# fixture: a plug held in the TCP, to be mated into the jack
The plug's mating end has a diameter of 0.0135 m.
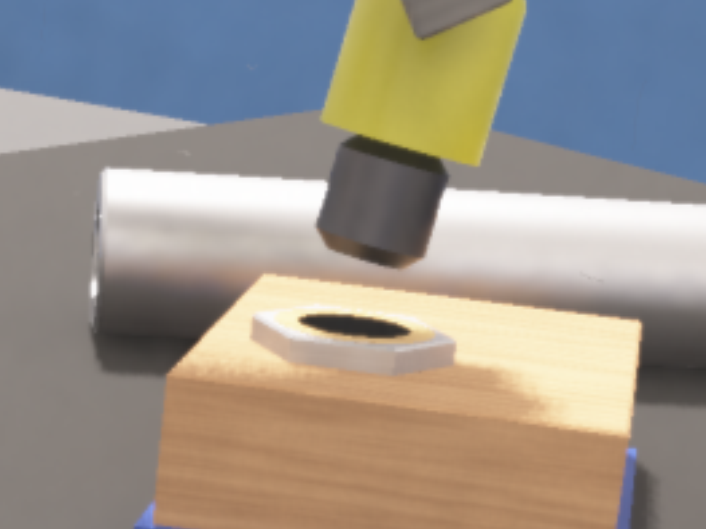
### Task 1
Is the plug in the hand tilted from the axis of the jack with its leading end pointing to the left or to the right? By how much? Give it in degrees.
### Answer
10° left

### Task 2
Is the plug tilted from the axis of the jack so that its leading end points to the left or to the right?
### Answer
left

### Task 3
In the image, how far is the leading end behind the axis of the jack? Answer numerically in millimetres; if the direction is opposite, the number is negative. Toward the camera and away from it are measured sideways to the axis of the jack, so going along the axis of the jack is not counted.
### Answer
0.7

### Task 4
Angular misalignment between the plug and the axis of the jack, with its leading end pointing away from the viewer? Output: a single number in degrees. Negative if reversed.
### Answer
-5

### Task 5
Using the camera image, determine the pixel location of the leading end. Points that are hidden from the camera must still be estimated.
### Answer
(364, 258)

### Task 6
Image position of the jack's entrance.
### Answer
(354, 325)

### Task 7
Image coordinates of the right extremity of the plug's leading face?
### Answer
(403, 269)

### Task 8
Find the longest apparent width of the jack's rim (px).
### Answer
115

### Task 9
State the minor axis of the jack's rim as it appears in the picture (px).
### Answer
22

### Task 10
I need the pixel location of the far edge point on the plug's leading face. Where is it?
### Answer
(364, 254)

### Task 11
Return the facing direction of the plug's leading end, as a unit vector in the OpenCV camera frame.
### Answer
[-0.27, 0.94, 0.19]

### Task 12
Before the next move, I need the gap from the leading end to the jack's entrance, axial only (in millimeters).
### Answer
8.1

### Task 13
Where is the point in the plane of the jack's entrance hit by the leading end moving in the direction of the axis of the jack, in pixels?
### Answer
(357, 325)
